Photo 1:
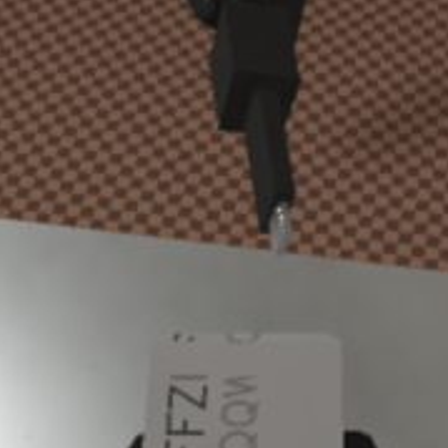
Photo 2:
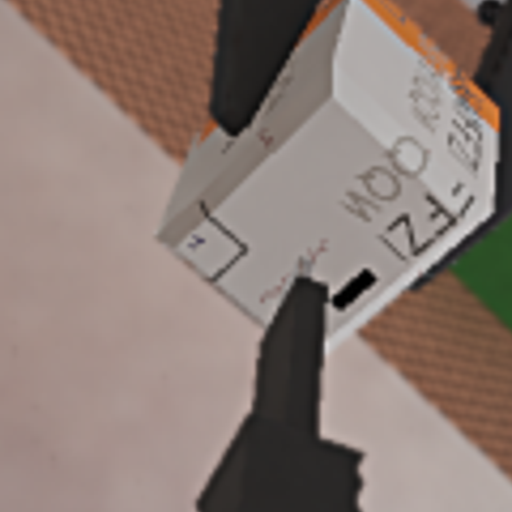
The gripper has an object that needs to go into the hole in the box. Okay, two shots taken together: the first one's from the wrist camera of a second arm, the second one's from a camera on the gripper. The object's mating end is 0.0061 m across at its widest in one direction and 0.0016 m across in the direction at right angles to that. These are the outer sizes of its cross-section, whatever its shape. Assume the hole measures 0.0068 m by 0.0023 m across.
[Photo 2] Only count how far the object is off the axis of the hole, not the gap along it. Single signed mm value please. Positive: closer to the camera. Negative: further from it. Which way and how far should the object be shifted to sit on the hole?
-11.9
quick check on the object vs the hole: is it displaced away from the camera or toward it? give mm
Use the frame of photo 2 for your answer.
toward the camera, 11.9 mm
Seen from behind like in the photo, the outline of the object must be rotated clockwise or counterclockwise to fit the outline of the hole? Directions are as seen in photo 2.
clockwise
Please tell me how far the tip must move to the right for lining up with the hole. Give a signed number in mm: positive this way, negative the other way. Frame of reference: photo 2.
6.6
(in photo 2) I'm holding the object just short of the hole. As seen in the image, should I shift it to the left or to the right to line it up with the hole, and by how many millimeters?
To the right, 6.6 mm
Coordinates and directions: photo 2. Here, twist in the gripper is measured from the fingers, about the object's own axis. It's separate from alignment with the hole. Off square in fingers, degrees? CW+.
+25.3°
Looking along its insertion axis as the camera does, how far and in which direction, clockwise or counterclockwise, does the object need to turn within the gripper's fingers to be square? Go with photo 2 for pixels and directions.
It needs to turn 25.3° counterclockwise in the fingers.
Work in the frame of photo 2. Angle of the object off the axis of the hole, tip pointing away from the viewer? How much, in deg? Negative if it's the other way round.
-8.9
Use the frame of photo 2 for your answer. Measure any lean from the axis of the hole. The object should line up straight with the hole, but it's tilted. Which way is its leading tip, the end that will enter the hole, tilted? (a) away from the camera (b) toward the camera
b
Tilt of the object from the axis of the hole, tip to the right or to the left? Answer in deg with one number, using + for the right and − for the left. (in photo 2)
-5.7
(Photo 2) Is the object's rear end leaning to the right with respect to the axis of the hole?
Yes
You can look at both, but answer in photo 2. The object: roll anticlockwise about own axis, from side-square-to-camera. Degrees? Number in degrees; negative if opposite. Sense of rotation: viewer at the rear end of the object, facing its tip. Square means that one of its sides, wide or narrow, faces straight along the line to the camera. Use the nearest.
-19.3
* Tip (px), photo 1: [283, 244]
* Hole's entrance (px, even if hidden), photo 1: [205, 380]
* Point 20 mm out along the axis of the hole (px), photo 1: [212, 267]
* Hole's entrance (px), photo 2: [353, 290]
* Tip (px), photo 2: [296, 277]
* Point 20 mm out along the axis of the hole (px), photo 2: [335, 381]
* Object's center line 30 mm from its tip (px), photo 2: [278, 484]
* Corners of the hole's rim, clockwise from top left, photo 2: [327, 300], [365, 267], [379, 279], [341, 312]
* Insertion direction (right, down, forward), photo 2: [0.07, -0.62, 0.78]
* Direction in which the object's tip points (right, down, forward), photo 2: [0.01, -0.75, 0.67]
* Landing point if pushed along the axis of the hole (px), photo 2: [318, 190]
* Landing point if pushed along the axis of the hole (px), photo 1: [280, 362]
